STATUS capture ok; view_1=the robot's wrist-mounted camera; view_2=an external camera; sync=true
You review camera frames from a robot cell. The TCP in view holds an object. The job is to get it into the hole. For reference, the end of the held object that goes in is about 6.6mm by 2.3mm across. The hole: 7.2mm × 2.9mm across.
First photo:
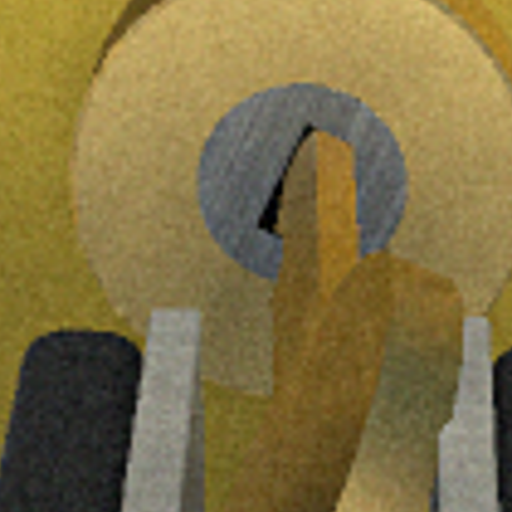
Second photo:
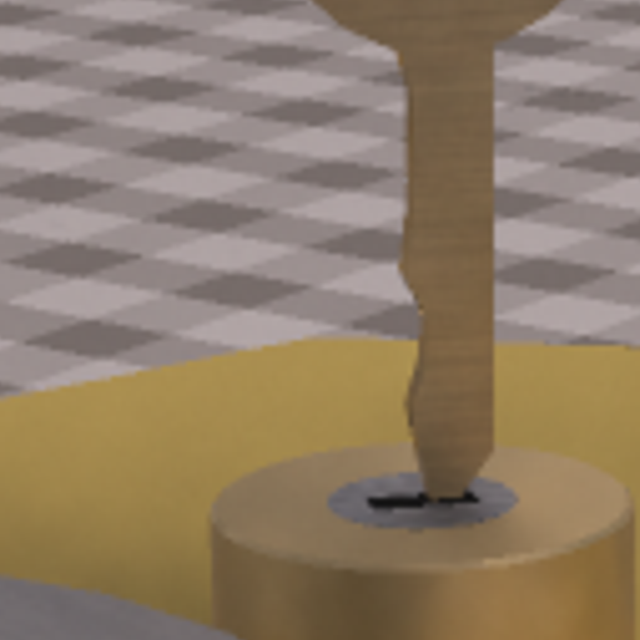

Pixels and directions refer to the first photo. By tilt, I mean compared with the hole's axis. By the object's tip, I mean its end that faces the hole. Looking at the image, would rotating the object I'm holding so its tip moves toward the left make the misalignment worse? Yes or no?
Yes
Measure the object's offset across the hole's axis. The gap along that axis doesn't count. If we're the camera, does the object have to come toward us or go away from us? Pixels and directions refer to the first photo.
away from us
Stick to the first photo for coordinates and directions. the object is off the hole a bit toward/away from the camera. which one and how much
toward, 1 mm
